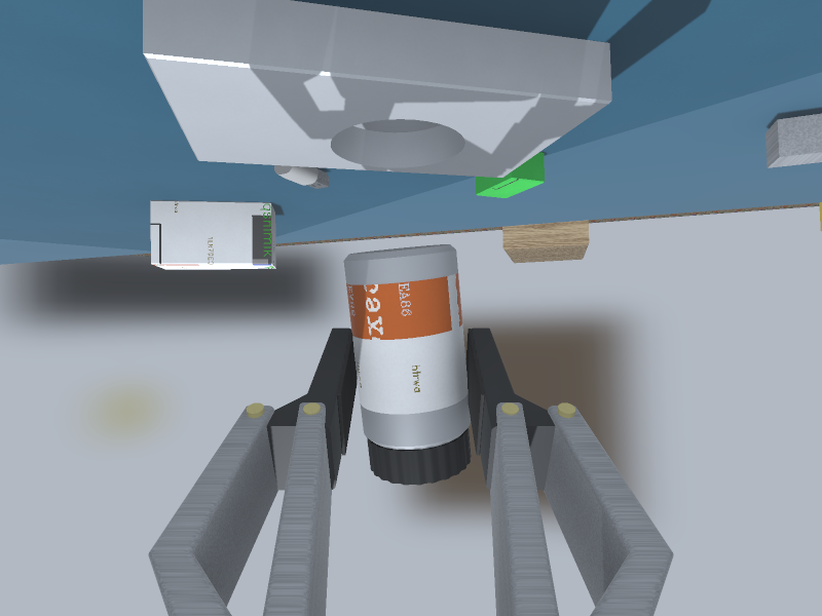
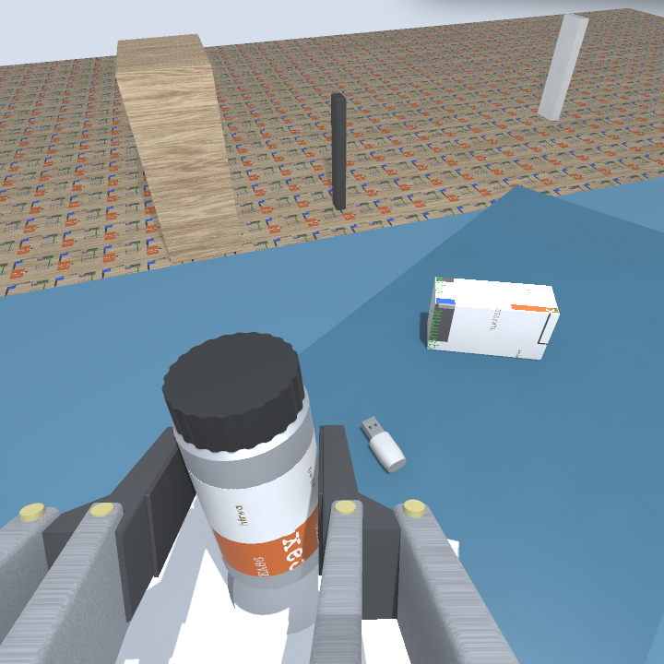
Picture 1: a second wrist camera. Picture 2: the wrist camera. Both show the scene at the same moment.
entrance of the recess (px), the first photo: [398, 146]
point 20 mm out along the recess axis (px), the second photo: [280, 551]
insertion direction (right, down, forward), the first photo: [-0.02, -1.00, 0.04]
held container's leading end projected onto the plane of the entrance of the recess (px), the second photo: [284, 575]
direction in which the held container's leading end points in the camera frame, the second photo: [0.09, 0.83, 0.55]
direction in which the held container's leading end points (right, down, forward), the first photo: [-0.10, -0.99, -0.14]
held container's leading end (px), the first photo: [399, 249]
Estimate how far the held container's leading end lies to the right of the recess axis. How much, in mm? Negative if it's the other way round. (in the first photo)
-0.3
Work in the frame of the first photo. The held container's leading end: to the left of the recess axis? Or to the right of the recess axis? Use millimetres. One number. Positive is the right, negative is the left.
-0.3
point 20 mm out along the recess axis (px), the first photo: [399, 202]
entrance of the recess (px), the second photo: [284, 570]
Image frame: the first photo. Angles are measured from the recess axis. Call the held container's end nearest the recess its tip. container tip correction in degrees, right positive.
5
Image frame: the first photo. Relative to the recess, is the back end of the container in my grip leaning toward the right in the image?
Yes
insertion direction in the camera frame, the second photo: [0.01, 0.72, 0.69]
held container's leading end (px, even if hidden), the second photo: [276, 538]
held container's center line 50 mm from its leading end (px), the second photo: [250, 441]
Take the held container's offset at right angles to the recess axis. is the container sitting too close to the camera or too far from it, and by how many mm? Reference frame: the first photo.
too close to the camera, 2.1 mm
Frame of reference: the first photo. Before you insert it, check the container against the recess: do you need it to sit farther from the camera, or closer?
Farther
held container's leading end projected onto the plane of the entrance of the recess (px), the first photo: [397, 144]
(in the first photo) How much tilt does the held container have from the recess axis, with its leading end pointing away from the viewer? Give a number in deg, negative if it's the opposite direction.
-10
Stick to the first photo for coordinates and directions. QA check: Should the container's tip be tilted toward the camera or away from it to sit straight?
The tip should be tilted 10° away from the camera.
